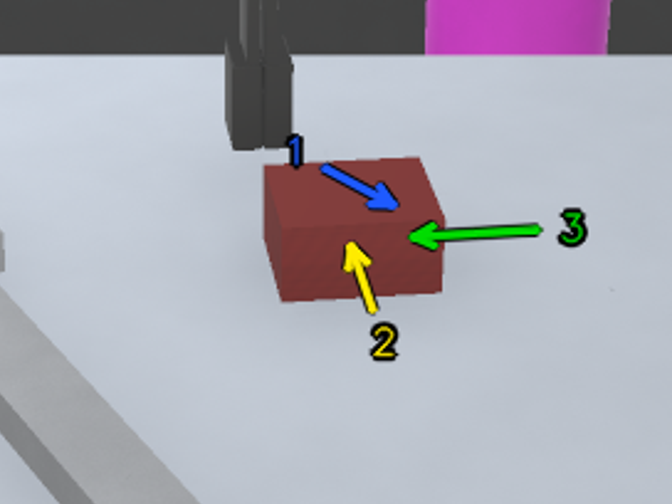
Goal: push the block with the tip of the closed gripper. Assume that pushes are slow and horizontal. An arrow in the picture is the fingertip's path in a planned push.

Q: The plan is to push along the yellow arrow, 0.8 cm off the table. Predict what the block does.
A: It slides along with almost no turn.
